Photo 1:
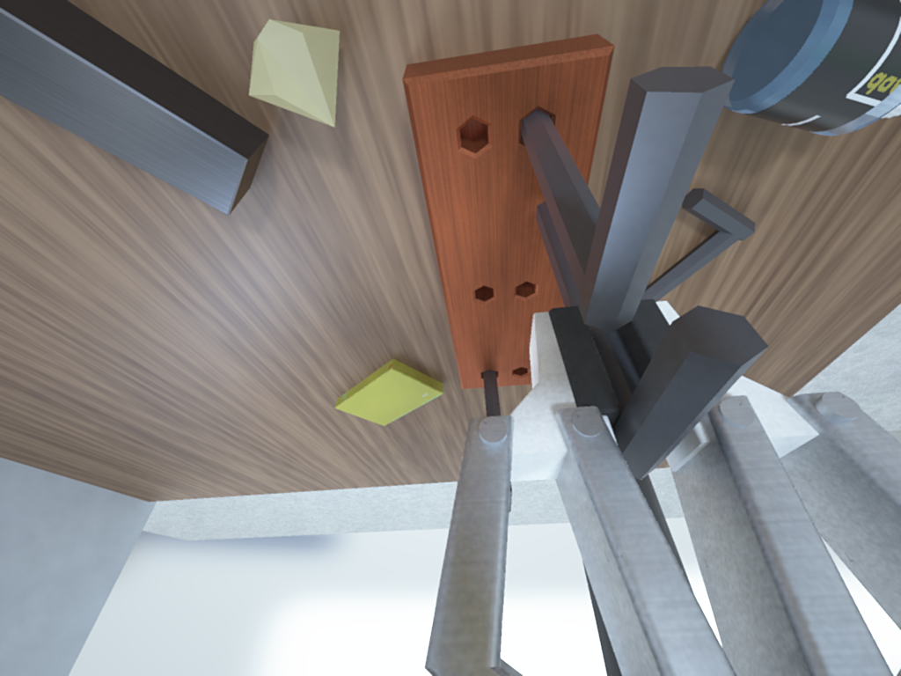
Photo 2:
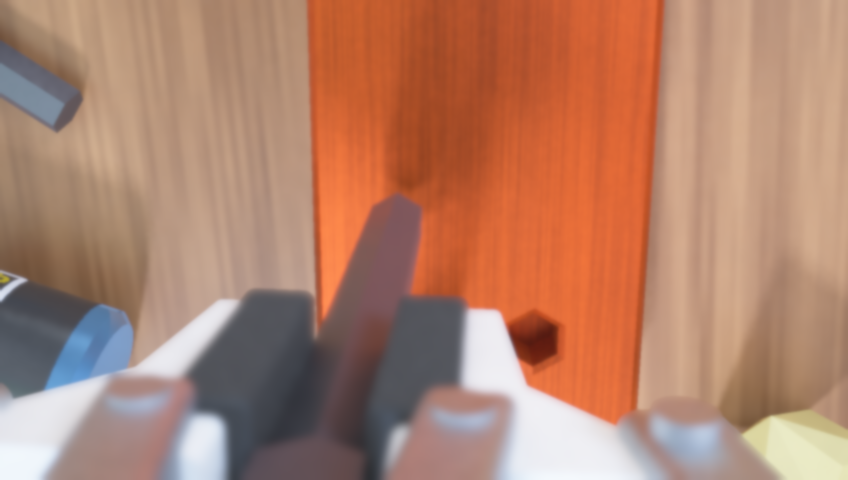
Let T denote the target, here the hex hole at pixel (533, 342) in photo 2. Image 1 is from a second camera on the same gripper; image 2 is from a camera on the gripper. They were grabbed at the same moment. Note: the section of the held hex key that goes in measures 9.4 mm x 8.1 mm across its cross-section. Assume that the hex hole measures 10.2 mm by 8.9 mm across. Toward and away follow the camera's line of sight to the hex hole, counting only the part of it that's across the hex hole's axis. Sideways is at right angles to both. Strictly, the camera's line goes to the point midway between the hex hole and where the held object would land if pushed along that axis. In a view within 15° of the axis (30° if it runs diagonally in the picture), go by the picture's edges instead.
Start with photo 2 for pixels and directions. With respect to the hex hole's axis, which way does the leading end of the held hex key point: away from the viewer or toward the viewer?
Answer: Toward

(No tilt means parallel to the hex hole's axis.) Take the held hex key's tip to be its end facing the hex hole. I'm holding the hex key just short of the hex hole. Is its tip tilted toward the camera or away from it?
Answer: Toward the camera.

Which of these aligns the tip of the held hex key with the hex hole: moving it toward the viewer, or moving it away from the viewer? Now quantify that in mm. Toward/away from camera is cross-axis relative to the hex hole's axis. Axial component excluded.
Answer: 24 mm away

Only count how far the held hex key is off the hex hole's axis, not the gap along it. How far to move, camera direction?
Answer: 24 mm away from the camera.

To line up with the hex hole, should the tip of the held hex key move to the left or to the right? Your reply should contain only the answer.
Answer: Right
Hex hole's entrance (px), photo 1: (474, 138)
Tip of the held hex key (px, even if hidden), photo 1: (547, 210)
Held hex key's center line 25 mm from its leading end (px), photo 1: (564, 252)
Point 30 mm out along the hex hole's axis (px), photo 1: (480, 183)
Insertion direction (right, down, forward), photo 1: [-0.01, -0.77, 0.64]
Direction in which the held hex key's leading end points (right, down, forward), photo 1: [0.00, -0.75, 0.67]
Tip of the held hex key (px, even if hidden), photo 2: (397, 219)
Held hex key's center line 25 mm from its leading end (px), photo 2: (382, 267)
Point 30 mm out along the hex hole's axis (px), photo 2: (548, 417)
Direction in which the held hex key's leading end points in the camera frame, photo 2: [0.05, -0.28, 0.96]
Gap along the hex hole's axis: 7 mm
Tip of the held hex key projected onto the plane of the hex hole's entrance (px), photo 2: (400, 210)
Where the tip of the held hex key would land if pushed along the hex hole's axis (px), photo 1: (544, 199)

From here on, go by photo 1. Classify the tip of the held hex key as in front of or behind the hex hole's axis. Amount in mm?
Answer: 29 mm behind

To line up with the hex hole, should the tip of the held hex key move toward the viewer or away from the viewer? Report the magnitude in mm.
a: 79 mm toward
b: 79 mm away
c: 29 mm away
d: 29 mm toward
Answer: d
